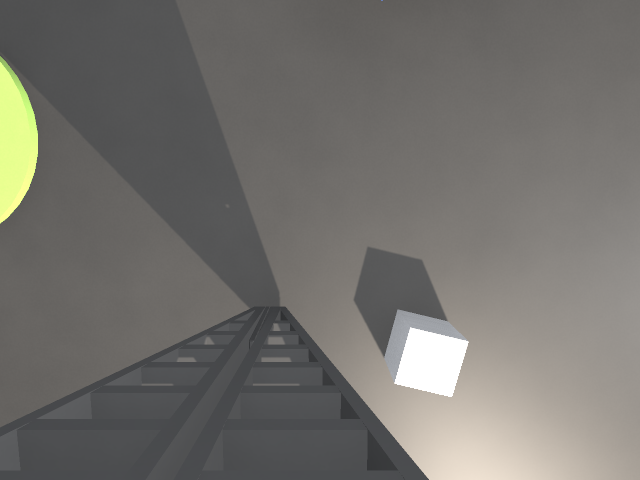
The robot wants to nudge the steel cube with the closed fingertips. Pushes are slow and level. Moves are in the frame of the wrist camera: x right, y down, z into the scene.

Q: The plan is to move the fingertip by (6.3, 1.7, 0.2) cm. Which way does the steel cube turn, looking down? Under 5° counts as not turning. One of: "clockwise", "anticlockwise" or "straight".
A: anticlockwise

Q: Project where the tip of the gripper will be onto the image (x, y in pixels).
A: (418, 352)

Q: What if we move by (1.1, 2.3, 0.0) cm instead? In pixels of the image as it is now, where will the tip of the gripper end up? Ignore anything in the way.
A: (296, 368)

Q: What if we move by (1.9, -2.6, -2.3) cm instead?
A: (314, 254)

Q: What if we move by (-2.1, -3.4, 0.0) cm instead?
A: (219, 234)

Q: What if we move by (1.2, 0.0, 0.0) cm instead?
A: (298, 314)
